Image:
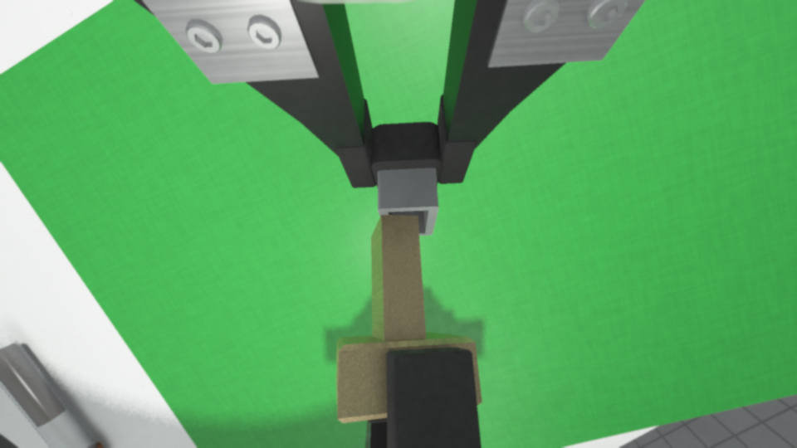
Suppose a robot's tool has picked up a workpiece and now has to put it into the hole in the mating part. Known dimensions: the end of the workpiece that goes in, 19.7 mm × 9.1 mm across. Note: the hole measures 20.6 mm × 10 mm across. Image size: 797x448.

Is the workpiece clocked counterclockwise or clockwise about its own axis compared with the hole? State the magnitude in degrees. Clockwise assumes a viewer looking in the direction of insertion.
clockwise, 15 degrees

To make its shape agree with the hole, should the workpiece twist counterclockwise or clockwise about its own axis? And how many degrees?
counterclockwise, 15 degrees

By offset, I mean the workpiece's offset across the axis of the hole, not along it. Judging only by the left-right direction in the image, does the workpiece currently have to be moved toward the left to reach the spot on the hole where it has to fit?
No

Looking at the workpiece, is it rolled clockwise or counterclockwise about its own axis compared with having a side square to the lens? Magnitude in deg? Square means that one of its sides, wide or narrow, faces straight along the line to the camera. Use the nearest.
clockwise, 11 degrees

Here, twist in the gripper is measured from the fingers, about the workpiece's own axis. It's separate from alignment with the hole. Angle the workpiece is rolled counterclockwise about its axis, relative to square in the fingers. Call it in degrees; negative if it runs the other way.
0
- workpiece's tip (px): (392, 227)
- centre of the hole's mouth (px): (408, 224)
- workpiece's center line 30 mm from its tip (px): (396, 347)
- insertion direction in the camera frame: [-0.03, -0.95, 0.31]
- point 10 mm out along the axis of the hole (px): (410, 259)
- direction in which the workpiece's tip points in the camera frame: [-0.04, -0.95, 0.31]
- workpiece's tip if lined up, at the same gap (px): (409, 229)
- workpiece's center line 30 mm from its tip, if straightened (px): (394, 347)
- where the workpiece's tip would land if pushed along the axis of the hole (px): (391, 222)
